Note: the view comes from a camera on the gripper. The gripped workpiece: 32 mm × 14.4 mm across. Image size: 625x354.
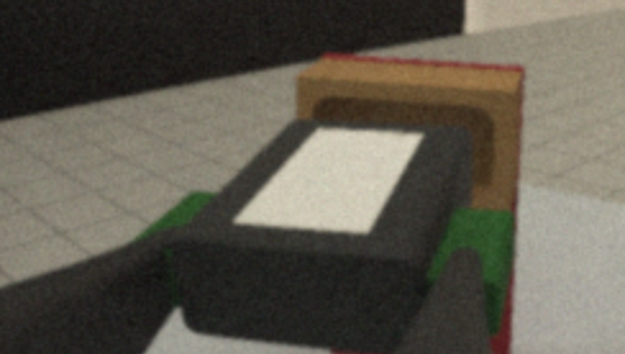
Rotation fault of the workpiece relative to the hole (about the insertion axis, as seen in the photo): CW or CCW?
CCW
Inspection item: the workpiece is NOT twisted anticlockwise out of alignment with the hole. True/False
False
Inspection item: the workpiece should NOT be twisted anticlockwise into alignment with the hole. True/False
True
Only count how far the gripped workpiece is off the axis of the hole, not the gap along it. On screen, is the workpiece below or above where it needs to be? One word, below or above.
above
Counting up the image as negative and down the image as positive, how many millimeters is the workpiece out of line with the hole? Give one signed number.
-3.9 mm
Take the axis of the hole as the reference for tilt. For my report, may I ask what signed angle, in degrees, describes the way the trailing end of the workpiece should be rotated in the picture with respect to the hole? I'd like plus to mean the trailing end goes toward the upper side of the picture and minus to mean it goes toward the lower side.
+3.2°
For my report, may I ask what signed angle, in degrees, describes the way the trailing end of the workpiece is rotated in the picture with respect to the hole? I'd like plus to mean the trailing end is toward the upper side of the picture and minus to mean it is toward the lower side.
-3.2°
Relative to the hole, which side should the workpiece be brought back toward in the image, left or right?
Left
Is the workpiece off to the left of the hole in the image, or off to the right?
It's off to the right.
